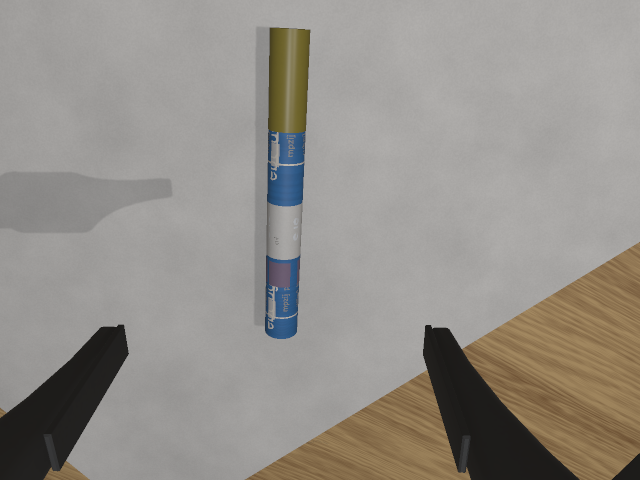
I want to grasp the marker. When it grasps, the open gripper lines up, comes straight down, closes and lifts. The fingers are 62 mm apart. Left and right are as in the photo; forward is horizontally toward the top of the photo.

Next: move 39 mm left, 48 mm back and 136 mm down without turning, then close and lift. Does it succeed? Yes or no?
No

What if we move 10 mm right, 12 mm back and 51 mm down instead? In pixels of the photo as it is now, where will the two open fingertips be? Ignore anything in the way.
(223, 280) and (424, 280)

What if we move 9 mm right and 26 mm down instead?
(199, 281) and (442, 281)

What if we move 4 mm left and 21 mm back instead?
(124, 418) and (400, 419)

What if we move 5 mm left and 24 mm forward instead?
(81, 231) and (404, 232)
